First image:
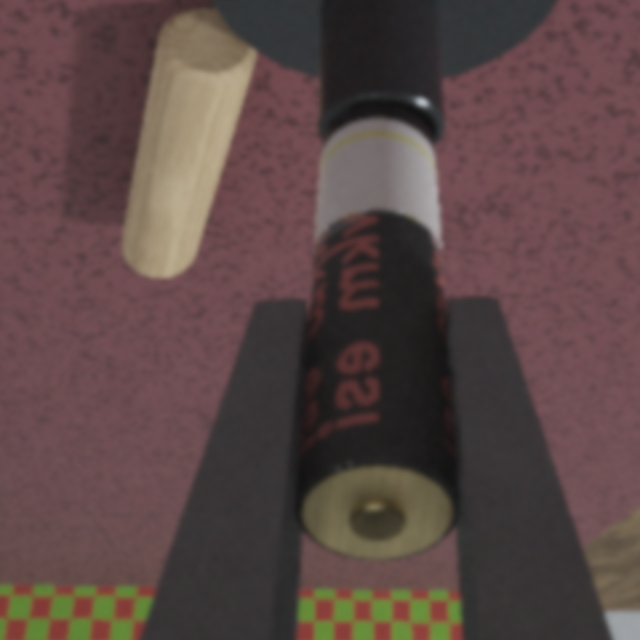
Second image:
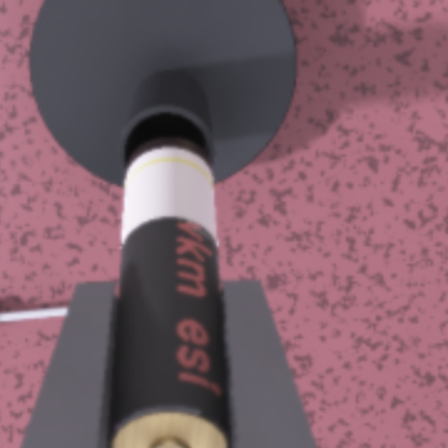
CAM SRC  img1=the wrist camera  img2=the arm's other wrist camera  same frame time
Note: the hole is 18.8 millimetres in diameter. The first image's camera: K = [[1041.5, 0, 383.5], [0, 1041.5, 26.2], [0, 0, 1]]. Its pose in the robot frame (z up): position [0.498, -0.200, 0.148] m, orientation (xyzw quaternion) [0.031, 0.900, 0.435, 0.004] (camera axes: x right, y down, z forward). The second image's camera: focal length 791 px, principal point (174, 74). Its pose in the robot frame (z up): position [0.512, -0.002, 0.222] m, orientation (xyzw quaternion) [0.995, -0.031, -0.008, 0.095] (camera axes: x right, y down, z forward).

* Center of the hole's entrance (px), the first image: (381, 131)
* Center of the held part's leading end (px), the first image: (377, 149)
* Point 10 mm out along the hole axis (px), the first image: (382, 183)
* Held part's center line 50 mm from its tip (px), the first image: (377, 401)
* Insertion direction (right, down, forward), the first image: [-0.02, -0.78, 0.62]
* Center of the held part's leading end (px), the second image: (169, 170)
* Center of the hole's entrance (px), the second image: (166, 153)
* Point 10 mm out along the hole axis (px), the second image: (165, 167)
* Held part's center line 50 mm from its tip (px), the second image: (169, 363)
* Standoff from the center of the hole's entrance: 4.9 mm
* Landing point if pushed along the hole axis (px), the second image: (169, 163)
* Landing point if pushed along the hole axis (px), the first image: (377, 123)
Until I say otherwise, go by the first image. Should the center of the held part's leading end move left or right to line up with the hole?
Right
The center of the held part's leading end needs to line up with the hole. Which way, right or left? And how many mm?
Right, 0.7 mm
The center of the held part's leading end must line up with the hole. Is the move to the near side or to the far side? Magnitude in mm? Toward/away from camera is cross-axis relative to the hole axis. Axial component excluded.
Far side, 2.4 mm
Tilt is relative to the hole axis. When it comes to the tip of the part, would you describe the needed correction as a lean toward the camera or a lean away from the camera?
Toward
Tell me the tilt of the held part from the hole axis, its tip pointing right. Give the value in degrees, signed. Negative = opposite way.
1
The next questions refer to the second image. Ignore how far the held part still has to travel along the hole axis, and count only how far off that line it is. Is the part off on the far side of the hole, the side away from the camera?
Yes
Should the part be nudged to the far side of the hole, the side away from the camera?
No
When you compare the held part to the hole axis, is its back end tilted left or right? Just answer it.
Right
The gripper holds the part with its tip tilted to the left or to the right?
The tip is tilted to the left.
